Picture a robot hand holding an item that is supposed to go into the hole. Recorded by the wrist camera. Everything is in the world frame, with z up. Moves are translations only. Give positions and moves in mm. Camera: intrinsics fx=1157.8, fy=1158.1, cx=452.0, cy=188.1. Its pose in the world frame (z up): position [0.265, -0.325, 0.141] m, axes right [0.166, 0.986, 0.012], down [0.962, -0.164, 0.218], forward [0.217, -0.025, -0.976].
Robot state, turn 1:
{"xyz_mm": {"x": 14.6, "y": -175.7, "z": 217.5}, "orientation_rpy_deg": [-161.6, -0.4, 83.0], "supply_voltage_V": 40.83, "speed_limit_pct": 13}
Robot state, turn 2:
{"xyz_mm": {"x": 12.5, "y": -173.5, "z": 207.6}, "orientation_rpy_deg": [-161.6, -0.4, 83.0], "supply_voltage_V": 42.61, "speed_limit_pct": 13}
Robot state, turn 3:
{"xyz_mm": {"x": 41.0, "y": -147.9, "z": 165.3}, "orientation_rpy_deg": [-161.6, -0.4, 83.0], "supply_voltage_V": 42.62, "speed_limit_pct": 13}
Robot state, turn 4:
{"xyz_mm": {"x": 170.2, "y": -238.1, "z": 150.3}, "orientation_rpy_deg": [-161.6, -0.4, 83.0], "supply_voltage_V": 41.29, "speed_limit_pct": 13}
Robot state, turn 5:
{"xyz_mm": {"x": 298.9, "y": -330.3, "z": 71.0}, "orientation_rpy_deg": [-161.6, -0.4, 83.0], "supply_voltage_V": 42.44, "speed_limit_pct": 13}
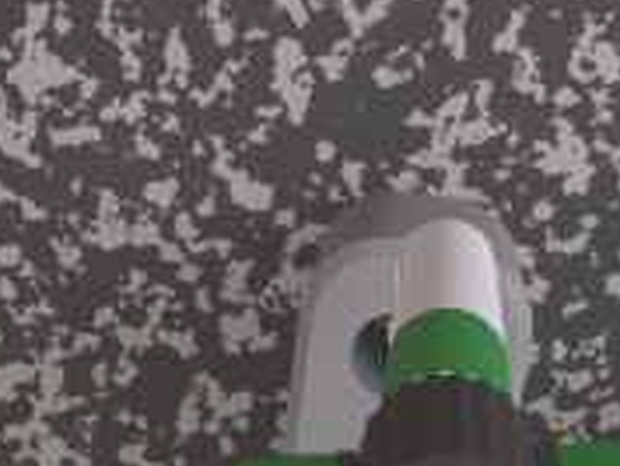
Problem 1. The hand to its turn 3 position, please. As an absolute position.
{"x": 41.0, "y": -147.9, "z": 165.3}
